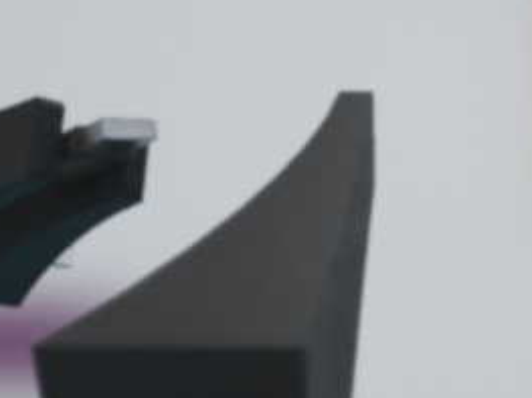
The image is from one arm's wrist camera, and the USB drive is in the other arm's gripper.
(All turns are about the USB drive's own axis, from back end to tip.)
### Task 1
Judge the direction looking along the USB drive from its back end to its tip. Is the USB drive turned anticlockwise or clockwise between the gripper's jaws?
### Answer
clockwise
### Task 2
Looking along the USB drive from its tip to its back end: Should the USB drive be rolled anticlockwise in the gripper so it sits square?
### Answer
no
